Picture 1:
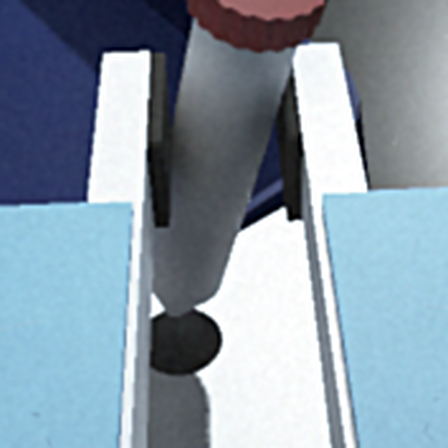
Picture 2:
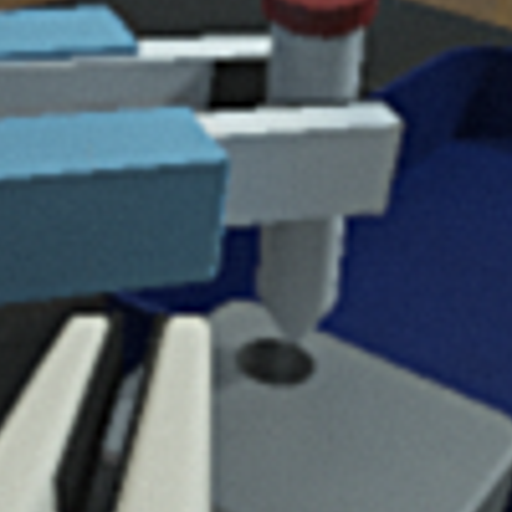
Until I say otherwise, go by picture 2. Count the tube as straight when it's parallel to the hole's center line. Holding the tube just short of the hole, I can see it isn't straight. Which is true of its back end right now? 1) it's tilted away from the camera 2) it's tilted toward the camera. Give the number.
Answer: 2

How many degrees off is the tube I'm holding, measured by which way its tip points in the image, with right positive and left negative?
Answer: 4°

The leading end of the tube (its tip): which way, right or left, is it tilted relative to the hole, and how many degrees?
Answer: Right, 4°

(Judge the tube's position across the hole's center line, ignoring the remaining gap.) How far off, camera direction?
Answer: 3 mm too far from the camera.

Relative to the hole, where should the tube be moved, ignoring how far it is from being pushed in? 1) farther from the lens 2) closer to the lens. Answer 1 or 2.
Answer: 2

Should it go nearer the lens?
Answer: Yes

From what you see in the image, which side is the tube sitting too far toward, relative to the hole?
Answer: The right

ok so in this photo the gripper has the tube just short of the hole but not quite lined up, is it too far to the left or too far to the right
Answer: too far to the right
